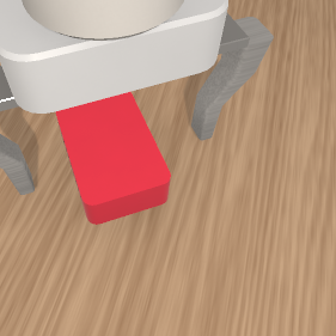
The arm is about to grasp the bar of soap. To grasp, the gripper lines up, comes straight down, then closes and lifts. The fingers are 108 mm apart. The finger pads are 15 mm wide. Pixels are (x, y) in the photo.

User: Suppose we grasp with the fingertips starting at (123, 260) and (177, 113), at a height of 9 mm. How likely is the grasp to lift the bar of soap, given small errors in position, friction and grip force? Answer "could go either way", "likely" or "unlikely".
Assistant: unlikely
